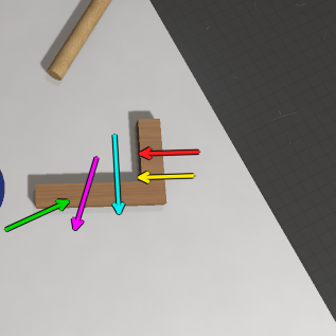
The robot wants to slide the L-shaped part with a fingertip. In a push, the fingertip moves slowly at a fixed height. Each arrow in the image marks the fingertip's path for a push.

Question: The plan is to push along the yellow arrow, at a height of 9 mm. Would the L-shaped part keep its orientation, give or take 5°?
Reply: Yes.
